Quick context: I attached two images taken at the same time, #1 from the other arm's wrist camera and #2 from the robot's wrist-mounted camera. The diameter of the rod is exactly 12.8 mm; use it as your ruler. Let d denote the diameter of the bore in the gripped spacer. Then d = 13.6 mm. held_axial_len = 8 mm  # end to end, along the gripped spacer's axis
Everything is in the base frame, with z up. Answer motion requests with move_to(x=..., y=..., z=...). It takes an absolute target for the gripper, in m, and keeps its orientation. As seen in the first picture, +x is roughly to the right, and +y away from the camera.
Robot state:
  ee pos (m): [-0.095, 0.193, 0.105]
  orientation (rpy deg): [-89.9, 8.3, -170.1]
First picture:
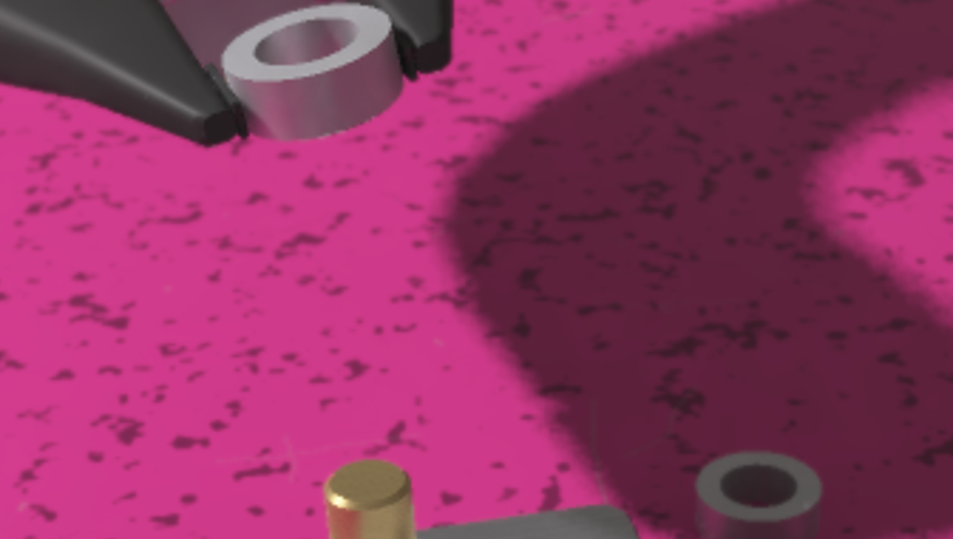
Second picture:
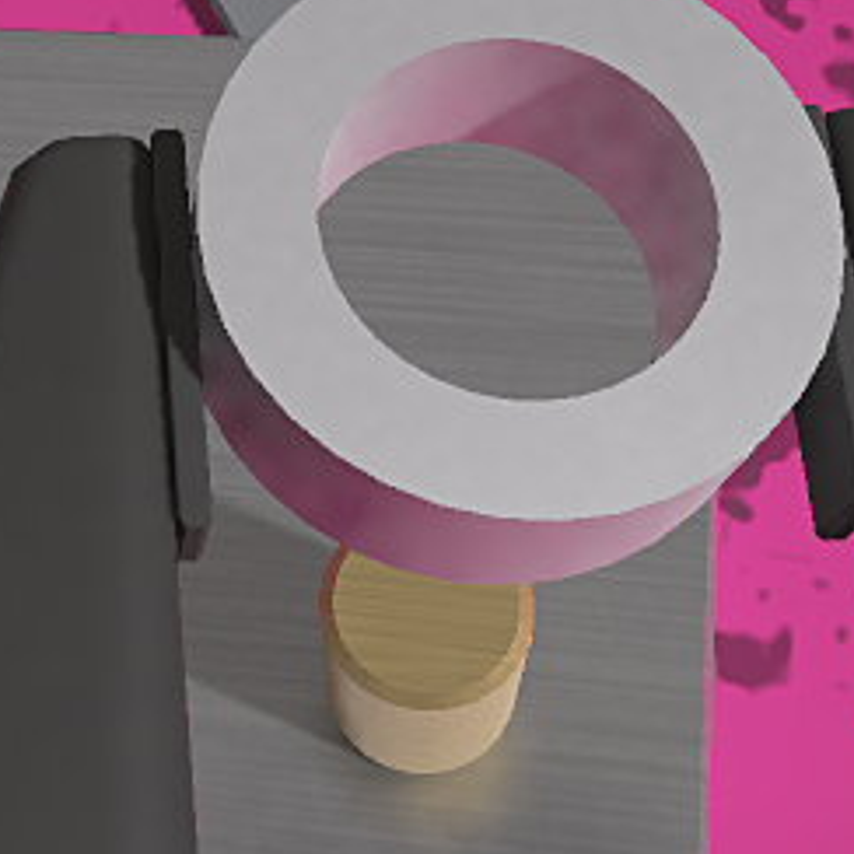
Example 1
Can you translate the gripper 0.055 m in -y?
move_to(x=-0.095, y=0.138, z=0.105)
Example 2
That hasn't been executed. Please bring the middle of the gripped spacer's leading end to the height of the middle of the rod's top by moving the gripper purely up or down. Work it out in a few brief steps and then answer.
Now at [-0.095, 0.193, 0.105]
Move by [0.000, 0.000, -0.057]
x: -0.095 + 0.000 = -0.095
y: 0.193 + 0.000 = 0.193
z: 0.105 - 0.057 = 0.048
=> move_to(x=-0.095, y=0.193, z=0.048)
